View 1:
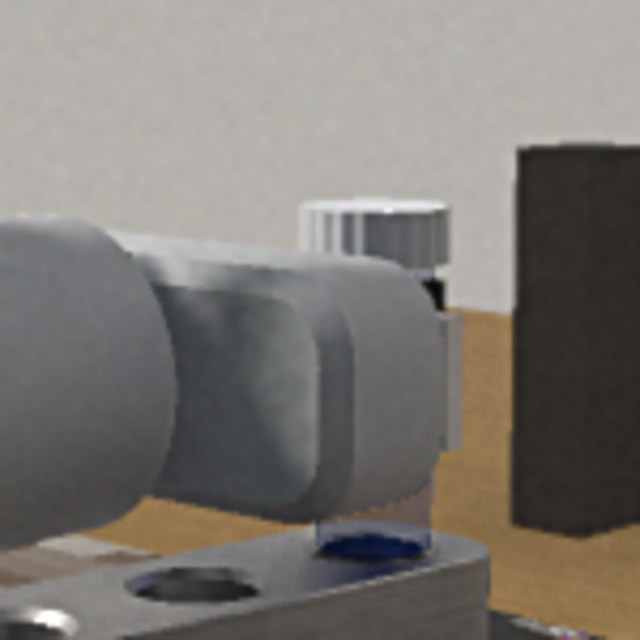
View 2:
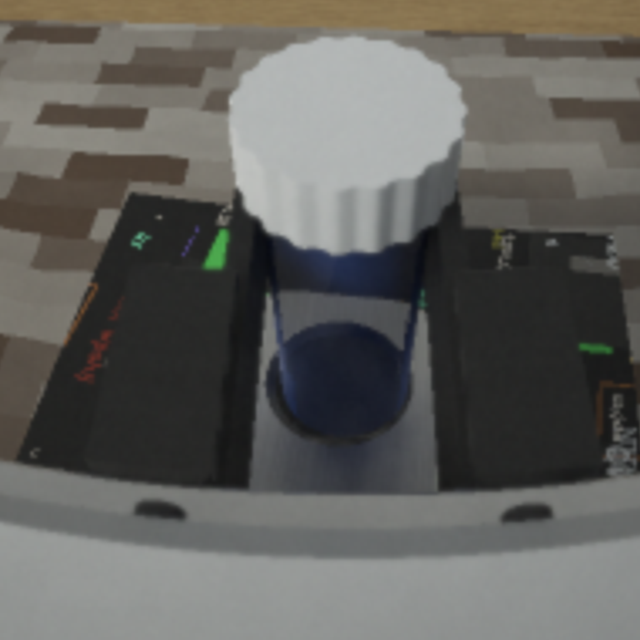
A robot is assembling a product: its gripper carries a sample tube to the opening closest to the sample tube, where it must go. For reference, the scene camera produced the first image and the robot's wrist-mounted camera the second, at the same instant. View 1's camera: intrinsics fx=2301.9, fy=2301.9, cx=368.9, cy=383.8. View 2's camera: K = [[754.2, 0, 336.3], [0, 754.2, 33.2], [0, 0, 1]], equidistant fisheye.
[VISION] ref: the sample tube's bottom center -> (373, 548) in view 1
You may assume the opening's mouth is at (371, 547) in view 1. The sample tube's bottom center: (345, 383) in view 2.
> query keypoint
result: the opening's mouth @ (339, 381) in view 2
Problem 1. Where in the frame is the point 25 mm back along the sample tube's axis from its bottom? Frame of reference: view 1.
(374, 431)
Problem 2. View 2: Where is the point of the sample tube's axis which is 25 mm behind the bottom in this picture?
(345, 314)
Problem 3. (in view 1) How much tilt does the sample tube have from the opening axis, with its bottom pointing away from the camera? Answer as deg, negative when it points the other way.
0
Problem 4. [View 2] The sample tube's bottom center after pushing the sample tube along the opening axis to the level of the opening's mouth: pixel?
(345, 384)
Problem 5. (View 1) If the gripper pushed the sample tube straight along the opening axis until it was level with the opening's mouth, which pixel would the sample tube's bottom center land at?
(373, 549)
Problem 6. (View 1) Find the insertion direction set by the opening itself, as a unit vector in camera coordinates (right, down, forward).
[-0.01, 0.99, 0.17]
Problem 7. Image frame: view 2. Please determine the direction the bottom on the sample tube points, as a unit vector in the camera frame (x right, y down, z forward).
[0.00, 0.83, 0.56]
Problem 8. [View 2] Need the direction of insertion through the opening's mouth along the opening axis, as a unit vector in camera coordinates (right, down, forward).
[0.00, 0.83, 0.56]
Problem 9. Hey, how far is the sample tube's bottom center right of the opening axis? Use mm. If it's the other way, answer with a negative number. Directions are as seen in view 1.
0
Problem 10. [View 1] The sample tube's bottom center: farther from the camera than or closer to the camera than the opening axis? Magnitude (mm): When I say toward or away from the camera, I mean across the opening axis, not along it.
1 mm closer
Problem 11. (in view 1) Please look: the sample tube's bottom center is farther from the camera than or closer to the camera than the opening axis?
Closer
